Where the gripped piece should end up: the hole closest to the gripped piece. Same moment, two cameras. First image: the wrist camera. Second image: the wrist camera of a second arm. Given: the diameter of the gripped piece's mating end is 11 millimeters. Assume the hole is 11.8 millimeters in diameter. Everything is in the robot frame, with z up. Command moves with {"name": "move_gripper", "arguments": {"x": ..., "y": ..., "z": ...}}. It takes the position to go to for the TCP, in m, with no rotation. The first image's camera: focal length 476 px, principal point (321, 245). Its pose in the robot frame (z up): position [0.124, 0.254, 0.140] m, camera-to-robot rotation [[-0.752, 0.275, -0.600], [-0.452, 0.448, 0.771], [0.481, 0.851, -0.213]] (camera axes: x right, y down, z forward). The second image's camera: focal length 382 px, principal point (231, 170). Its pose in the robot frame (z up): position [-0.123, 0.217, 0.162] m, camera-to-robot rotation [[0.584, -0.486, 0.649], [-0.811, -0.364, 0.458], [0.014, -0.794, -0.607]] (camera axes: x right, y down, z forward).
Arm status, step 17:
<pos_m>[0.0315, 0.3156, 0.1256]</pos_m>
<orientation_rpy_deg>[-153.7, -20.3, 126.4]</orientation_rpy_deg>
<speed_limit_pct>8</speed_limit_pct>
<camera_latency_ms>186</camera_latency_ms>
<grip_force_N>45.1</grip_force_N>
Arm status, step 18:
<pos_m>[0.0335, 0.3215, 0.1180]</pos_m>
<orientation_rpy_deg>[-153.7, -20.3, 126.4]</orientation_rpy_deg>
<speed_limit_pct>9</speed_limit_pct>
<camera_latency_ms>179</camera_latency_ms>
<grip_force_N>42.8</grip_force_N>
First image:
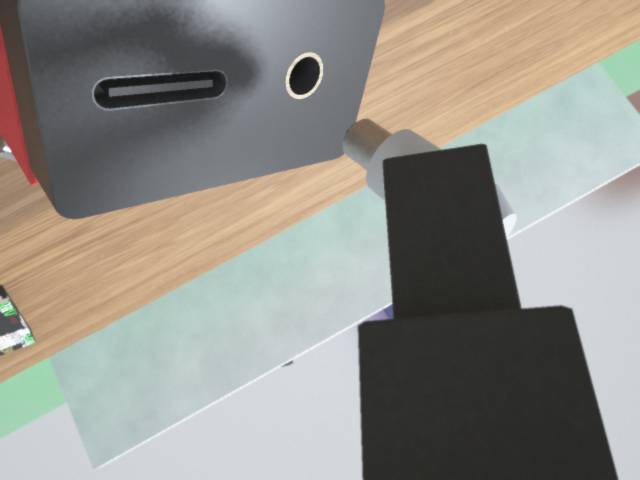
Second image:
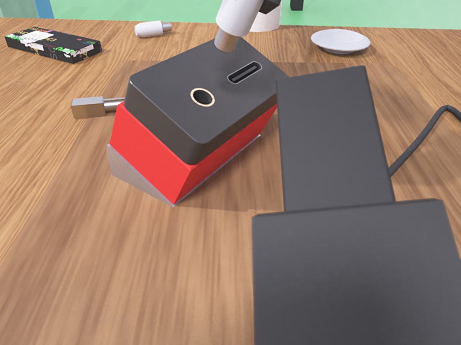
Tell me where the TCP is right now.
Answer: [0.0335, 0.3215, 0.1180]
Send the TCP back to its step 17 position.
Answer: {"name": "move_gripper", "arguments": {"x": 0.0315, "y": 0.3156, "z": 0.1256}}
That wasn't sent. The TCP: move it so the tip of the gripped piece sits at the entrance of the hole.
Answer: {"name": "move_gripper", "arguments": {"x": 0.0274, "y": 0.3314, "z": 0.0893}}
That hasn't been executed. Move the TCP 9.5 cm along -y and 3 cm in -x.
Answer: {"name": "move_gripper", "arguments": {"x": 0.0035, "y": 0.2265, "z": 0.1180}}
